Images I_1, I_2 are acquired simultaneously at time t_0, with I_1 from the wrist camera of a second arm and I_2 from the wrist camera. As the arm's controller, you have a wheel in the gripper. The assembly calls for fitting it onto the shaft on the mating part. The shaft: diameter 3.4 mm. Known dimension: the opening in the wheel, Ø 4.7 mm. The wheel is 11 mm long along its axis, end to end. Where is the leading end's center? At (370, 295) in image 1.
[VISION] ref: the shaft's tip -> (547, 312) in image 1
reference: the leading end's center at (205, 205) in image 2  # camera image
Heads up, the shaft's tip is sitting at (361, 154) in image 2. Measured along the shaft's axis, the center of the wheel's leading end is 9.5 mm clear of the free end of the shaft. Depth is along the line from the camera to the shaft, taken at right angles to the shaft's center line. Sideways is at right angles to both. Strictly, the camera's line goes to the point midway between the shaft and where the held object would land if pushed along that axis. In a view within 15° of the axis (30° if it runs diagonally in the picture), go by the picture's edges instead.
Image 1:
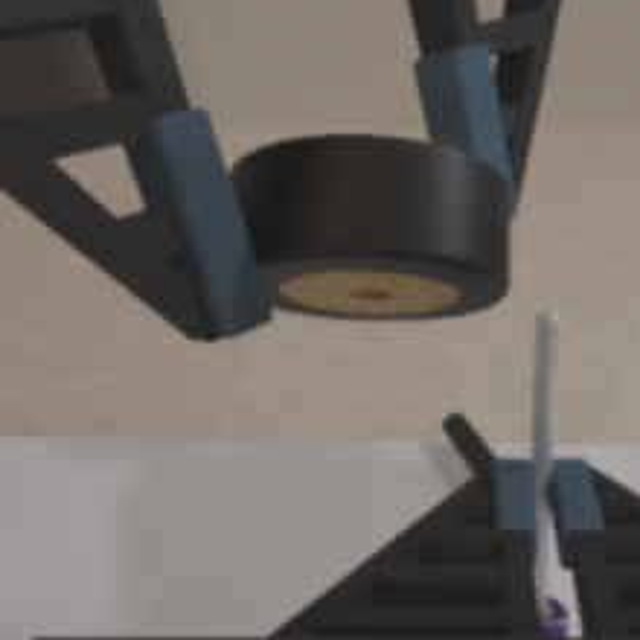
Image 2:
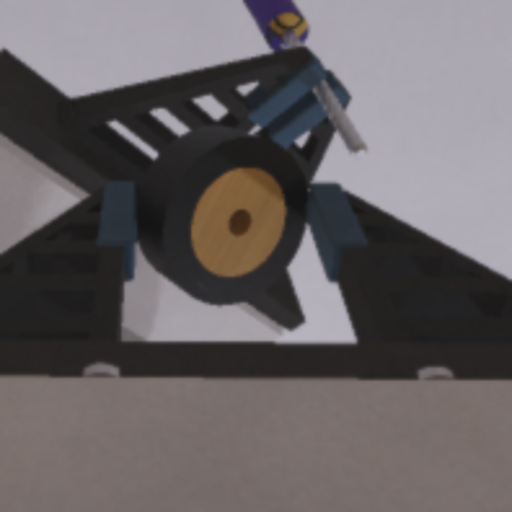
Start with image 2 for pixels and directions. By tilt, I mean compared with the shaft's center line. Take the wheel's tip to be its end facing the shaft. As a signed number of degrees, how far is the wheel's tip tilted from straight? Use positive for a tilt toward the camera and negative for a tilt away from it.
-9.8°
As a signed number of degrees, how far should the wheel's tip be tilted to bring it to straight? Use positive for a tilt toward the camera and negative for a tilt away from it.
+9.8°
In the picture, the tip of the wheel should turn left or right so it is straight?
right
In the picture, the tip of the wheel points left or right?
left
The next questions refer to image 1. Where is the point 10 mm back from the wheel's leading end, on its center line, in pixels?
(372, 202)
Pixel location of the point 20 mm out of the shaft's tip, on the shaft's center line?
(554, 159)
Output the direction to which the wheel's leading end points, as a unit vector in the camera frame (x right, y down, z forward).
[-0.01, 1.00, -0.06]
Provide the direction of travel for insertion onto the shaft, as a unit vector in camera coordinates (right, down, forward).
[0.00, 0.90, 0.44]
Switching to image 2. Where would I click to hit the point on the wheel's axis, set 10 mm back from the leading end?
(237, 221)
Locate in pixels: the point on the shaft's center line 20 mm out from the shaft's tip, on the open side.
(402, 222)
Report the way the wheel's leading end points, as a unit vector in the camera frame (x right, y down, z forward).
[-0.47, -0.21, 0.86]
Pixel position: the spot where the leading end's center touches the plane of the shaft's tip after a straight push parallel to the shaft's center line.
(196, 172)
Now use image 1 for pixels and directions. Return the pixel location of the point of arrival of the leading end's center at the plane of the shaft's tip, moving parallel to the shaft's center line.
(375, 379)
